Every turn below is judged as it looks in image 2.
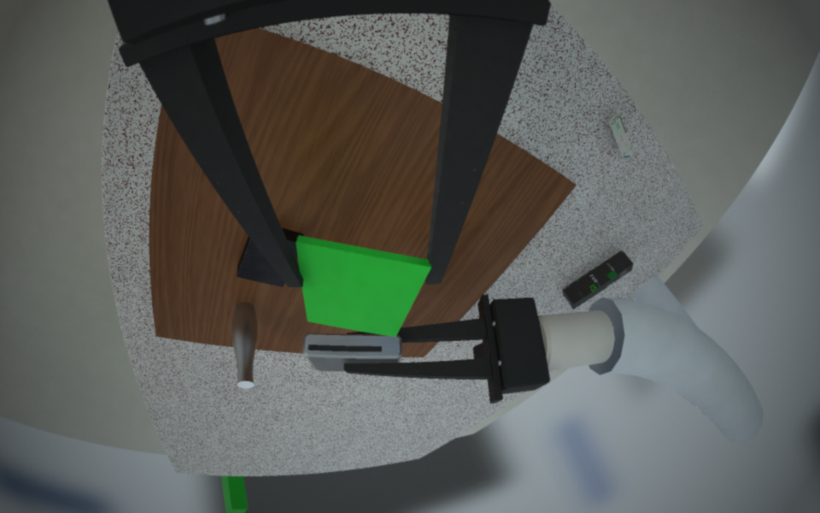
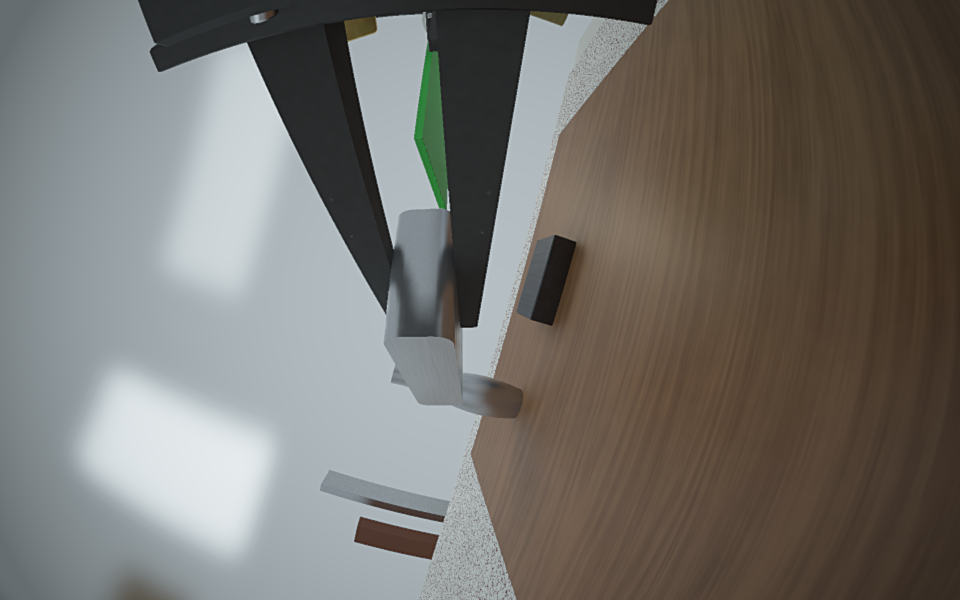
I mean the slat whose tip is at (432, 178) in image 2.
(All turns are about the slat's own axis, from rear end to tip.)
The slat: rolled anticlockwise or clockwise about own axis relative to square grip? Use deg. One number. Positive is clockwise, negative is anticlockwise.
-7
